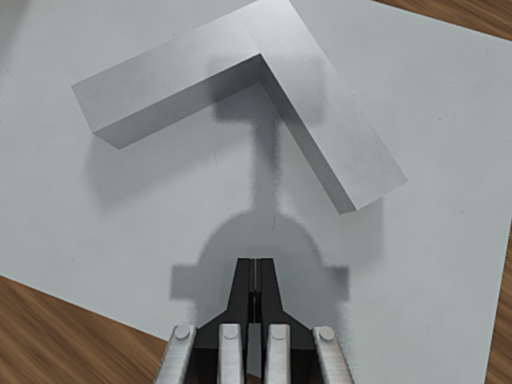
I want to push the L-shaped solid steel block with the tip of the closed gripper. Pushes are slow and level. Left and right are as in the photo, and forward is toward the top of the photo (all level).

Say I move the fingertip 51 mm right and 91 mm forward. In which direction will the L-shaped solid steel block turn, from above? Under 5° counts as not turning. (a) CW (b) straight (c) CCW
c

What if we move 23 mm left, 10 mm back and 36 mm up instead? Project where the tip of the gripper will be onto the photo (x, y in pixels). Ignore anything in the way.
(184, 322)
